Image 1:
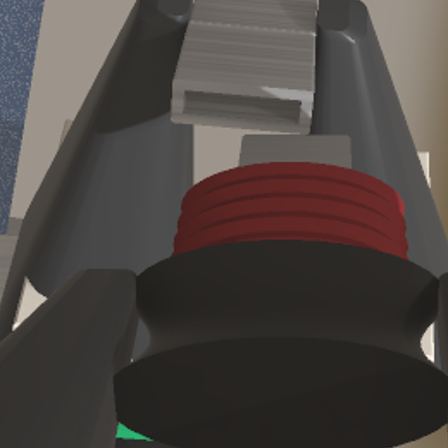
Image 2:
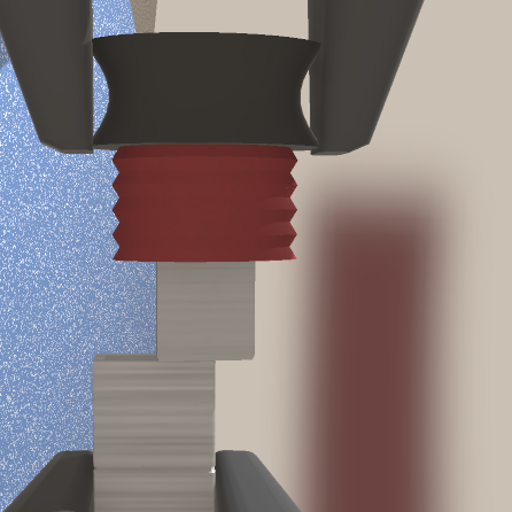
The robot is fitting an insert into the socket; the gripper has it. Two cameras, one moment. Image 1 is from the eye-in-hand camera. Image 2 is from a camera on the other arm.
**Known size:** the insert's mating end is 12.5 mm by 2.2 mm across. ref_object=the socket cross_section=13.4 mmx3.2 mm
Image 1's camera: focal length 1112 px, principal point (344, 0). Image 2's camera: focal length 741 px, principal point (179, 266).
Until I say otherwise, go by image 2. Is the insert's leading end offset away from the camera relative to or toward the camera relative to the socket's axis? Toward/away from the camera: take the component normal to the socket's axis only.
toward
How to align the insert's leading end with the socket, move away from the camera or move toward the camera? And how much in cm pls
away, 0.4 cm
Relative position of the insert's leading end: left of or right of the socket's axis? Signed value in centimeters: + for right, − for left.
0.7
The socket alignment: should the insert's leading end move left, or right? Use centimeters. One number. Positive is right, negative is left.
-0.7
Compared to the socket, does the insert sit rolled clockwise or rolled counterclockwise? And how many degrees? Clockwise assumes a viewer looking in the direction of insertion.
counterclockwise, 5.2°
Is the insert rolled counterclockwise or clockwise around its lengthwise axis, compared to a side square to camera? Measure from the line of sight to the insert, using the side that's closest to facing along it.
counterclockwise
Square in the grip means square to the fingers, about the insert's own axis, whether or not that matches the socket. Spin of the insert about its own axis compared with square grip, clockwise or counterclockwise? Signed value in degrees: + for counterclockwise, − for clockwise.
0.0
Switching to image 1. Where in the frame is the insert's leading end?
(296, 142)
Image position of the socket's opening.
(242, 107)
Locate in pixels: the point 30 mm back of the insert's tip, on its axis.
(286, 320)
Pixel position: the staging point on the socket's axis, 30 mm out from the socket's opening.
(217, 278)
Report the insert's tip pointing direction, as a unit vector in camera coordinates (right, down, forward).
[-0.01, -0.43, 0.90]
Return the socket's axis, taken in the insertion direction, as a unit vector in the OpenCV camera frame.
[-0.01, -0.43, 0.90]
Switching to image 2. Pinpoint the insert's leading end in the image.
(205, 359)
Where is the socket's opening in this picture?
(154, 357)
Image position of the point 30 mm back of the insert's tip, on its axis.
(205, 123)
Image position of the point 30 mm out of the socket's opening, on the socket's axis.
(153, 131)
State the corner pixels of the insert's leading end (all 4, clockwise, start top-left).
(158, 358), (249, 356), (252, 359), (159, 361)
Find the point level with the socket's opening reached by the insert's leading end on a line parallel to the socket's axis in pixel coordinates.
(205, 363)
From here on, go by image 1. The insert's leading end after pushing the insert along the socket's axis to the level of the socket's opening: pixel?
(296, 140)
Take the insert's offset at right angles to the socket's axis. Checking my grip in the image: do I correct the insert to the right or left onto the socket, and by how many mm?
Left, 7 mm
